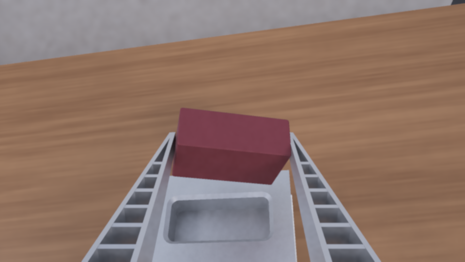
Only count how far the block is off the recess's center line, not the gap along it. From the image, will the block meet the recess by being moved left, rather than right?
Yes

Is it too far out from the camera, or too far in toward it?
Too far out from the camera, 10 mm.

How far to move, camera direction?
10 mm toward the camera.

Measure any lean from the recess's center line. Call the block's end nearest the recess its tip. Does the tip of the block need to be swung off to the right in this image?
Yes.

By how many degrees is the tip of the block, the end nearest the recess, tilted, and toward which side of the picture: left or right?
16° to the left

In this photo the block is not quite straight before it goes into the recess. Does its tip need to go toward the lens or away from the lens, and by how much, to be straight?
Toward the lens, 11°

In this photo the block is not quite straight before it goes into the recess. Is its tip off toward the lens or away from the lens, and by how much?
Away from the lens, 11°

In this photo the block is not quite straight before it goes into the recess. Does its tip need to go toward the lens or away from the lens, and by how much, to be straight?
Toward the lens, 11°
